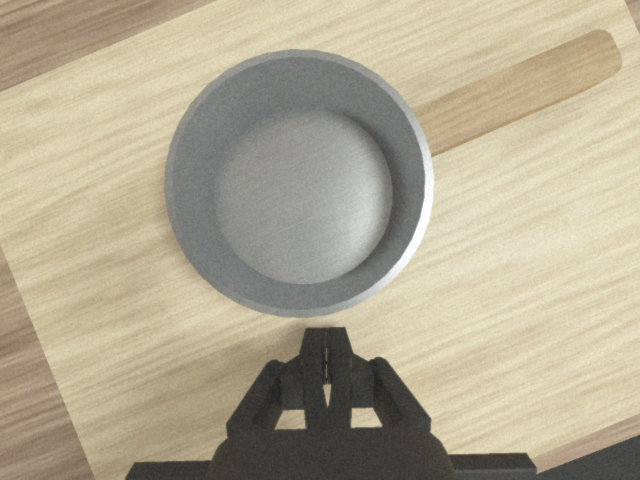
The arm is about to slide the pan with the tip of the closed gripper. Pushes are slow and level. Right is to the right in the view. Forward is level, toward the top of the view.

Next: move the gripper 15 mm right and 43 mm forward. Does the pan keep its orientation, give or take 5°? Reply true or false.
false

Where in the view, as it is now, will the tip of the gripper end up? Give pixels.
[353, 260]

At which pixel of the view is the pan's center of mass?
[317, 185]

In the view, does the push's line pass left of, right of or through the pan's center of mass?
Right of it

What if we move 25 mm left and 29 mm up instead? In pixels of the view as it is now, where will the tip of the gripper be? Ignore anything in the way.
[269, 362]

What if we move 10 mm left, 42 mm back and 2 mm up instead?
[306, 424]

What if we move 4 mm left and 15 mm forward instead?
[318, 313]
